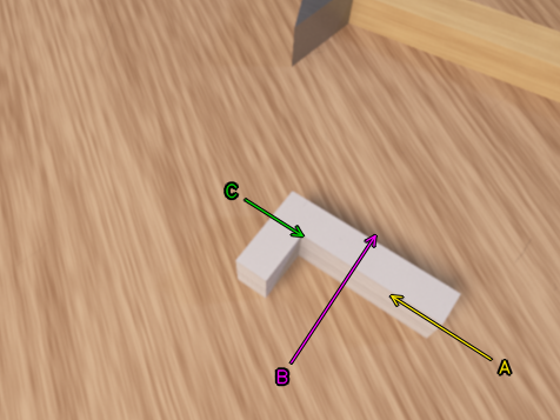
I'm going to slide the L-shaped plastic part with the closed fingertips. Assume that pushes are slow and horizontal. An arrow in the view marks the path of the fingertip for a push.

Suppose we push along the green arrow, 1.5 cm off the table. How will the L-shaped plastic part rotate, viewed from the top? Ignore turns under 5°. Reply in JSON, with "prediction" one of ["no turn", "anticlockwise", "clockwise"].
{"prediction": "no turn"}
